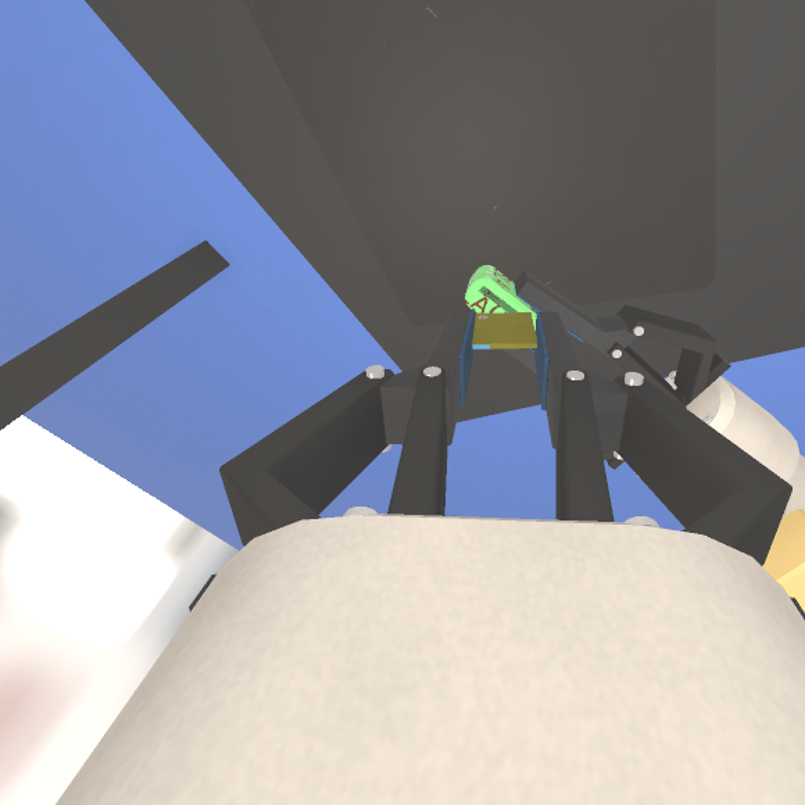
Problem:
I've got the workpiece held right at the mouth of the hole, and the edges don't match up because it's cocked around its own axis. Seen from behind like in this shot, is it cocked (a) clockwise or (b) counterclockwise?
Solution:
b

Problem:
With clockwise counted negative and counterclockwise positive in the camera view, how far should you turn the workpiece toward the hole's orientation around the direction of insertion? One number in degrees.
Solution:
-39°

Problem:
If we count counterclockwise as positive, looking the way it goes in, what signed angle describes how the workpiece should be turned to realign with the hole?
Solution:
-39°

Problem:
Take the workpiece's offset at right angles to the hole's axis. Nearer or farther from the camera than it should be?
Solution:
farther

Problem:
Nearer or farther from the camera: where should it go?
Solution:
nearer

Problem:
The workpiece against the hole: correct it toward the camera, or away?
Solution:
toward the camera
